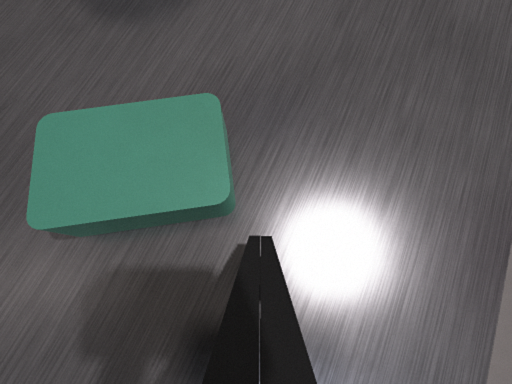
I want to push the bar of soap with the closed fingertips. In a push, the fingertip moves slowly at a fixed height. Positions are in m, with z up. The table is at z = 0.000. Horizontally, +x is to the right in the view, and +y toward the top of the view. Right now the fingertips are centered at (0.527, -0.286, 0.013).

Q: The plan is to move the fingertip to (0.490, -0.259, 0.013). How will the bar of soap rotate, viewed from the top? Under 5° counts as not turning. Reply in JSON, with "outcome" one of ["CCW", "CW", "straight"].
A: {"outcome": "CCW"}
